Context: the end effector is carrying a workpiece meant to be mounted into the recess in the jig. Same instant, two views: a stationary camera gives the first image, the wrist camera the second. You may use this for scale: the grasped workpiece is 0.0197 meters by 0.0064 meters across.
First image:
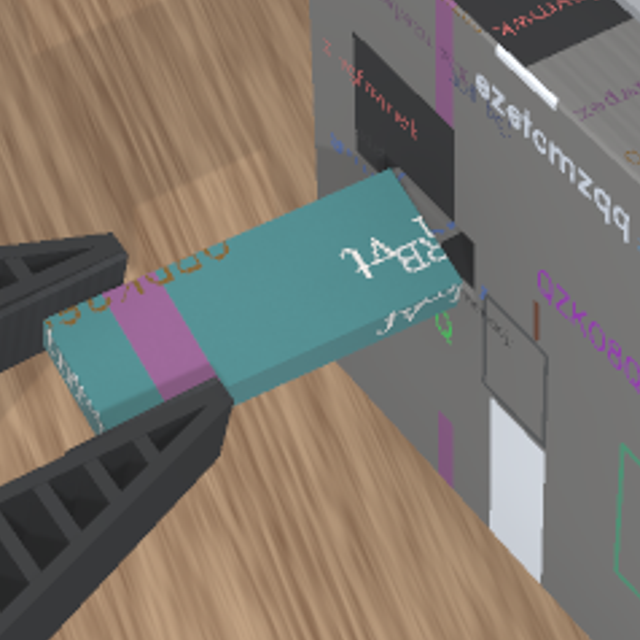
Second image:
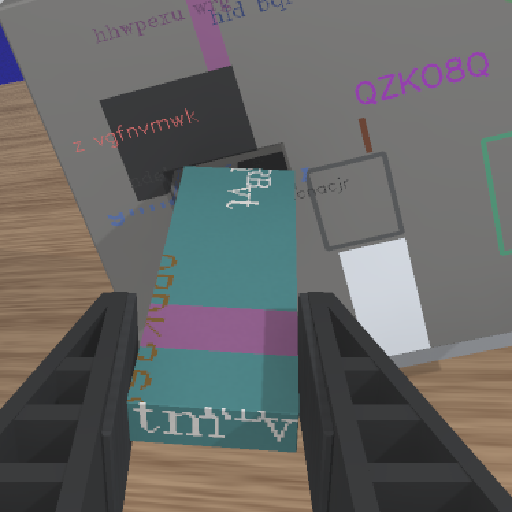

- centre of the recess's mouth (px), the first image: [425, 222]
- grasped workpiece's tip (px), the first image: [424, 236]
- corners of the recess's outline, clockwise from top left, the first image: [380, 152], [472, 245], [471, 293], [381, 201]
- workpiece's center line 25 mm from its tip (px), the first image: [262, 308]
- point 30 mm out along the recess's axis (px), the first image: [238, 310]
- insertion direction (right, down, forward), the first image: [0.85, -0.42, 0.31]
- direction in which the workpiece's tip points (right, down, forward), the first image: [0.88, -0.41, 0.25]
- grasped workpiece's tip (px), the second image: [239, 183]
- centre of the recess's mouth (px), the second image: [228, 181]
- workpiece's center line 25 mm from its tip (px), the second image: [229, 272]
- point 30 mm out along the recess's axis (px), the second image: [222, 282]
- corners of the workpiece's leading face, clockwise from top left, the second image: [184, 165], [294, 170], [293, 200], [185, 196]
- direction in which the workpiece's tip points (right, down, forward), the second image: [0.09, -0.44, 0.90]
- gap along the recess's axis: 1.7 mm
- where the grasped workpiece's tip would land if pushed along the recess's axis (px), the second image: [239, 178]
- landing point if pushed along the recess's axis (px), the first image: [434, 231]
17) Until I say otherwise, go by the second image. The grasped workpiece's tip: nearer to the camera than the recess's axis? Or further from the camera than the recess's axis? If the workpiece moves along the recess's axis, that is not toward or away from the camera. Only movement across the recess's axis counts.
nearer
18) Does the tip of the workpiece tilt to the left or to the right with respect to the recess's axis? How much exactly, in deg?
3 degrees right
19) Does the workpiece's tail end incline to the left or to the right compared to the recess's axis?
left
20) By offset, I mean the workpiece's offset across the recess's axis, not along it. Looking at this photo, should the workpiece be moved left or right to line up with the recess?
It should be moved left.
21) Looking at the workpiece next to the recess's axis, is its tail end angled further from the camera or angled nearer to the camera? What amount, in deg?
3 degrees further
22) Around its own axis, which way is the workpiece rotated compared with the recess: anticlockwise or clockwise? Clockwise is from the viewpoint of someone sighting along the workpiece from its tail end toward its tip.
clockwise
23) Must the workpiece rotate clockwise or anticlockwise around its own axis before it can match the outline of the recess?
anticlockwise
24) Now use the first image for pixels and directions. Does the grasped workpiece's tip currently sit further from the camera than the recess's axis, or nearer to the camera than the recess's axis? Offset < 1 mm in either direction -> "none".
nearer
